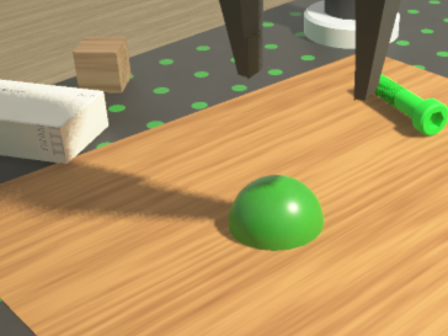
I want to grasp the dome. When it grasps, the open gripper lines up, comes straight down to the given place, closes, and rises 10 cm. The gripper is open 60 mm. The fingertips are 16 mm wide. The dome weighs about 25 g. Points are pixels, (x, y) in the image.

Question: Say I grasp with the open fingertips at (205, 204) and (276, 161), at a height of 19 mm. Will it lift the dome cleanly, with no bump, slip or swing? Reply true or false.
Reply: false
